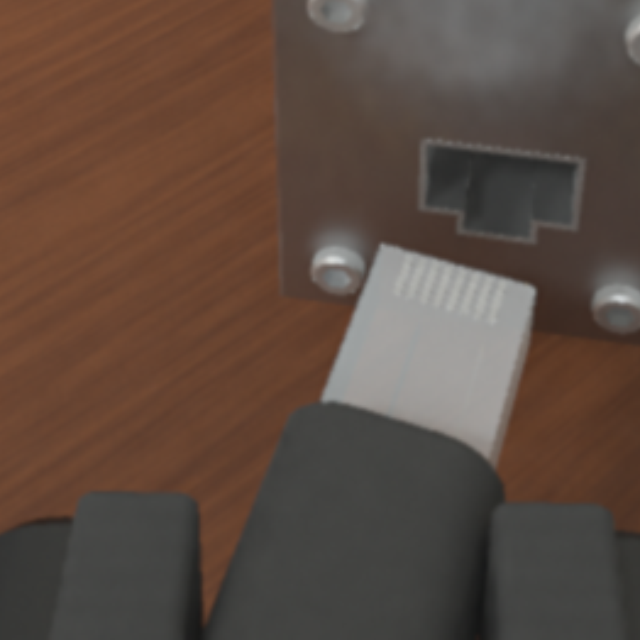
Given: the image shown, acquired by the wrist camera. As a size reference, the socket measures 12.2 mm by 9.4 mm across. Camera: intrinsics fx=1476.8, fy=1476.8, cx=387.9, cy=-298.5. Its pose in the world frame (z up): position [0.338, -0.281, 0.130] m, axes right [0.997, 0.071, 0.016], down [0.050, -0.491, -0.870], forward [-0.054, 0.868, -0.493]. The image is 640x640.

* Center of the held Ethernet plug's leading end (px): (456, 292)
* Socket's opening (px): (500, 184)
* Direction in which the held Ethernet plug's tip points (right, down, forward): [0.30, -0.49, 0.82]
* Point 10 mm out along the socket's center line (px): (489, 286)
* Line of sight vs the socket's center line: 47°
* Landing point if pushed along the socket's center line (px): (472, 168)
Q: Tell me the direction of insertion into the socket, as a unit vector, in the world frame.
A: [0.08, 1.00, 0.00]
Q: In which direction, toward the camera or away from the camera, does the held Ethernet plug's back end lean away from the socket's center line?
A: Away
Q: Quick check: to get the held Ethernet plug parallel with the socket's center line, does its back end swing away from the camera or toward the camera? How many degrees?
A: Toward, 2°
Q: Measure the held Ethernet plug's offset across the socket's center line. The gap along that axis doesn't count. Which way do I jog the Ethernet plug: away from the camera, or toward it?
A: away
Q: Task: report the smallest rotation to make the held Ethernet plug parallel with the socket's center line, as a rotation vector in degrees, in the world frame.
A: [-2, 0, 9]
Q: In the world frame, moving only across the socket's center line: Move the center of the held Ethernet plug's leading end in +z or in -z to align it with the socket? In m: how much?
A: -z, 0.0015 m
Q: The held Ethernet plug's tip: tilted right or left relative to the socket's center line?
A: Right
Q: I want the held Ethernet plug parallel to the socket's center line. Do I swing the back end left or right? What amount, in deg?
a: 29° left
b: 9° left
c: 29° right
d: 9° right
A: d
